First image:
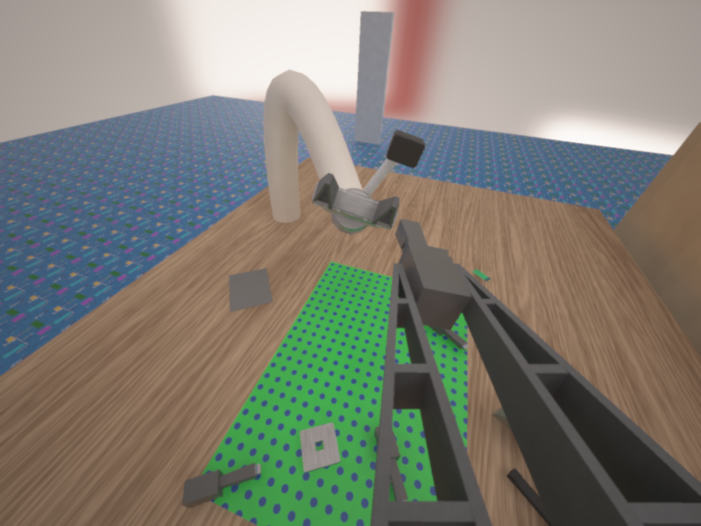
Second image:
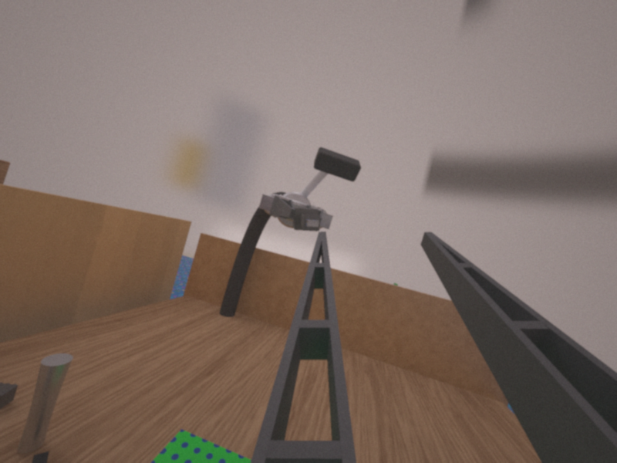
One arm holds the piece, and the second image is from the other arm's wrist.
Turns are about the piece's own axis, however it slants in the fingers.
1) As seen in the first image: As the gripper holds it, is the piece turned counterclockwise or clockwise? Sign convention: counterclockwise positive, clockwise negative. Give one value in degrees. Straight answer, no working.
-13
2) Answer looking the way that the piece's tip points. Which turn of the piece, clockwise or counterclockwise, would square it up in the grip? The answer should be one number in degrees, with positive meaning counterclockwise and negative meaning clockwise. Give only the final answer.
13
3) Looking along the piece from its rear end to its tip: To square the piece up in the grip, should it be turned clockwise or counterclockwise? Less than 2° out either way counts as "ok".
Counterclockwise
